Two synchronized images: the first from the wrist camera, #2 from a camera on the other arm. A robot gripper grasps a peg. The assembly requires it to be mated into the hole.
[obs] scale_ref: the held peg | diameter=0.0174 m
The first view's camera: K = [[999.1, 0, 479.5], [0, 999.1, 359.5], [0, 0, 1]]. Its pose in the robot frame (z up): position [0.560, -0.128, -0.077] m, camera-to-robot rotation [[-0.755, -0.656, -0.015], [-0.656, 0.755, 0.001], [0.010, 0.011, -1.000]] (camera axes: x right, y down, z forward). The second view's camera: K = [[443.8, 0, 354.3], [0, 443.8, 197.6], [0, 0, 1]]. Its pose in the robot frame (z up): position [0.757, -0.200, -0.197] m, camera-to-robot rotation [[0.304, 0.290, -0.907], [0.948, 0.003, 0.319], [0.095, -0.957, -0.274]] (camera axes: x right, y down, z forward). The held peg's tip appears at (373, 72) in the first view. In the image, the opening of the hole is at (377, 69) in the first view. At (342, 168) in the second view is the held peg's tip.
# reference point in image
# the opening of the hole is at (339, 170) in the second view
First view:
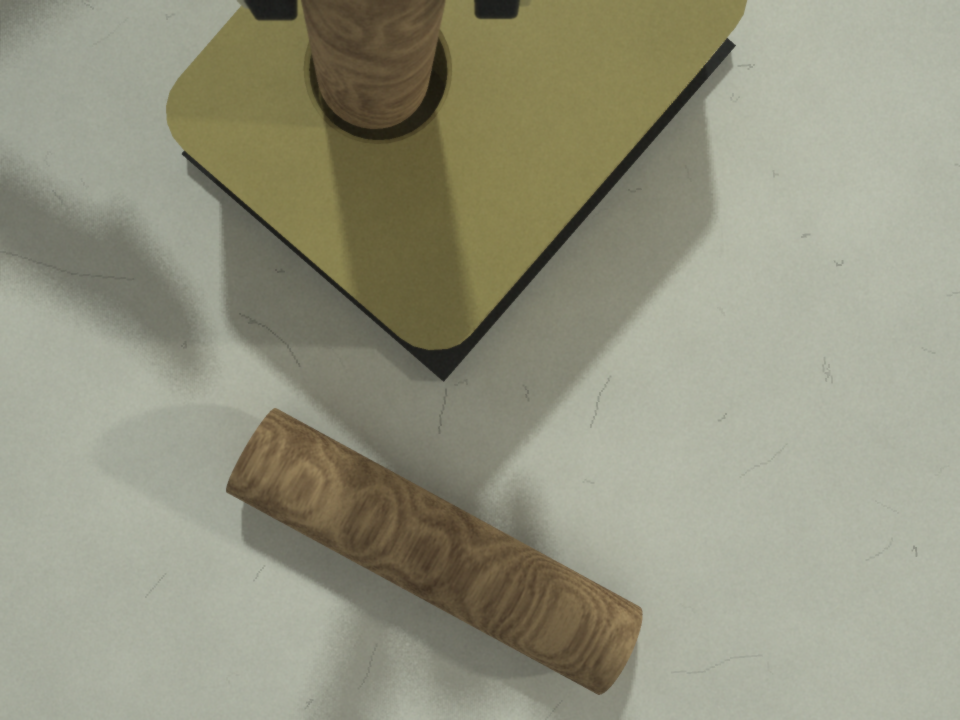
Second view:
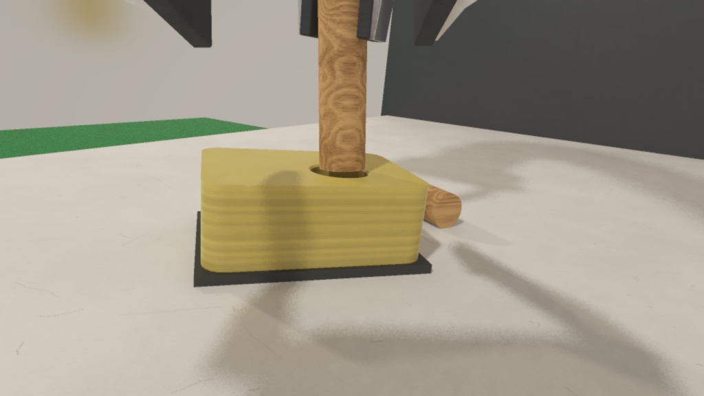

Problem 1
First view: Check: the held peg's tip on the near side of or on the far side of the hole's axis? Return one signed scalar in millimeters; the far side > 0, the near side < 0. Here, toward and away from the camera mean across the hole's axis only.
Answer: -0.5

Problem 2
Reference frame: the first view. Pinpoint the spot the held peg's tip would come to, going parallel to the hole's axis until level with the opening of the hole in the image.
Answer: (373, 74)

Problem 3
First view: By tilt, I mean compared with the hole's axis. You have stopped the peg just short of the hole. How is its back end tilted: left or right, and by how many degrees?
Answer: Right, 5°

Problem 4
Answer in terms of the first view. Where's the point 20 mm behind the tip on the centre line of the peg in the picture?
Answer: (373, 31)

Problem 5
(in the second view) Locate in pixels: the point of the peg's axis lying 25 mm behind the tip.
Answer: (342, 100)

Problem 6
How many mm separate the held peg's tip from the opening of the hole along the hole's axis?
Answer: 1.0 mm

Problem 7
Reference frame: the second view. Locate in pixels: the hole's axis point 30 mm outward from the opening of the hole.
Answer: (346, 89)

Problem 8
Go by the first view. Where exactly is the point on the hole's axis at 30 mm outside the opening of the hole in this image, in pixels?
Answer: (356, 3)

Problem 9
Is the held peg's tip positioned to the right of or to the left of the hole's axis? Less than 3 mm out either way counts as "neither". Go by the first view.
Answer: neither

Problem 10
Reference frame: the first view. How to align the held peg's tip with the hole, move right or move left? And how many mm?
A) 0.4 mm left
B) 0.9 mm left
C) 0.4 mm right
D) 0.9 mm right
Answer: D

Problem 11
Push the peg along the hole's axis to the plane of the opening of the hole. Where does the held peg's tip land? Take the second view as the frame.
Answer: (341, 170)

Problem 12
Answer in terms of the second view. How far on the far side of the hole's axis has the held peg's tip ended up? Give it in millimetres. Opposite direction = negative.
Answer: 0.3
